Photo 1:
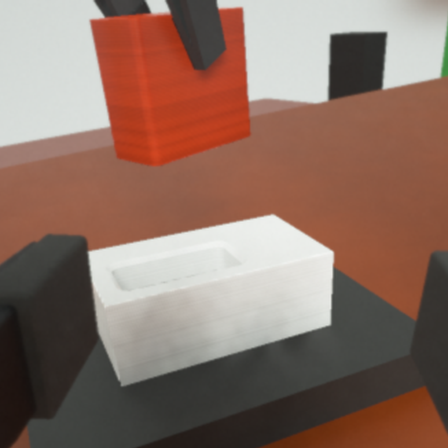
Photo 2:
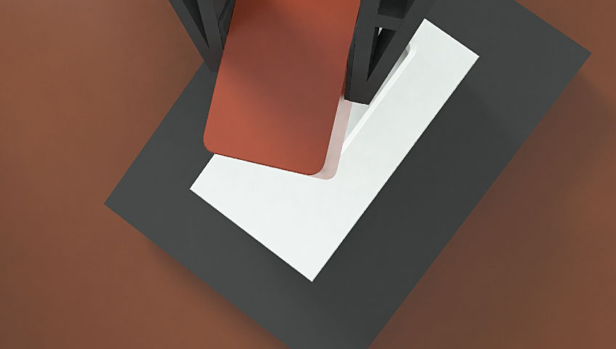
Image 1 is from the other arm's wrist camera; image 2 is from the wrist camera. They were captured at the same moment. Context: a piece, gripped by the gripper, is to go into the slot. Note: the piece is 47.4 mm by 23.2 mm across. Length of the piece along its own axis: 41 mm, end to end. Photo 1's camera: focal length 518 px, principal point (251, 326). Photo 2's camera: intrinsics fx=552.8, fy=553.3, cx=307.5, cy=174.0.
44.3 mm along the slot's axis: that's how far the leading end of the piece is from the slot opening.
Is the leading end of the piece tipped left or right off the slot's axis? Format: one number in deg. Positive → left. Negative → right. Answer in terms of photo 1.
-1
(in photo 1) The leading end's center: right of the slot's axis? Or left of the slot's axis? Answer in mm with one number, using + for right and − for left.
+9
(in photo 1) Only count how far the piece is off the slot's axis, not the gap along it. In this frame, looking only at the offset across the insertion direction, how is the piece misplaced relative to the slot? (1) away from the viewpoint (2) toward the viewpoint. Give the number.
1
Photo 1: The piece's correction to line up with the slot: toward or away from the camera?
Toward
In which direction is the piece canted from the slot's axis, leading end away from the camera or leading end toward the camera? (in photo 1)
away
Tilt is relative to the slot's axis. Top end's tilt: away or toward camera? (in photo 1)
toward
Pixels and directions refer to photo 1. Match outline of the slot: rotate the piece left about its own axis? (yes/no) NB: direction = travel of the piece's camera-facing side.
yes
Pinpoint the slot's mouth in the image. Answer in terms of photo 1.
(176, 263)
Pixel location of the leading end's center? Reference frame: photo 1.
(186, 146)
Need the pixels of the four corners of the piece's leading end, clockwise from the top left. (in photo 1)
(113, 157), (210, 129), (253, 135), (156, 167)
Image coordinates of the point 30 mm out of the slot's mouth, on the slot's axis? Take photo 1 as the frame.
(167, 189)
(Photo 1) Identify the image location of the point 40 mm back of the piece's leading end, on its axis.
(170, 17)
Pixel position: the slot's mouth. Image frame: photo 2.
(341, 83)
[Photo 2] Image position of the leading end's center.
(311, 82)
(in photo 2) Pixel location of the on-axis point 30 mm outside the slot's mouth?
(336, 66)
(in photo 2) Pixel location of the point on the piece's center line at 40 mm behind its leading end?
(289, 39)
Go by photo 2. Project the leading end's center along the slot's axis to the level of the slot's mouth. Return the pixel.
(324, 103)
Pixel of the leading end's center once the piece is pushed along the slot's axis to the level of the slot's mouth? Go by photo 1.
(198, 259)
